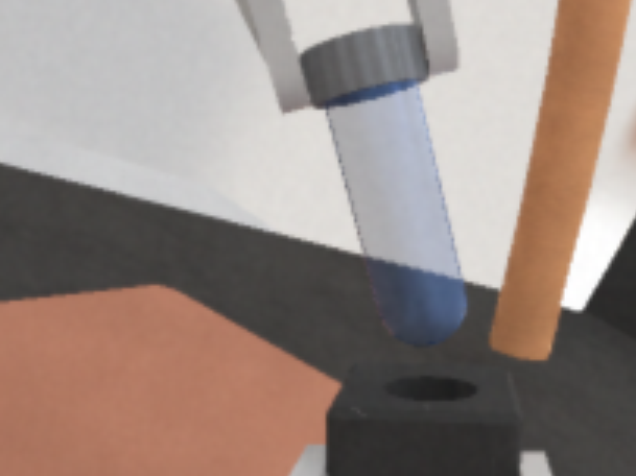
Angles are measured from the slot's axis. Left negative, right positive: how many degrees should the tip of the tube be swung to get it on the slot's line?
-15°

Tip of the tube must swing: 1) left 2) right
1
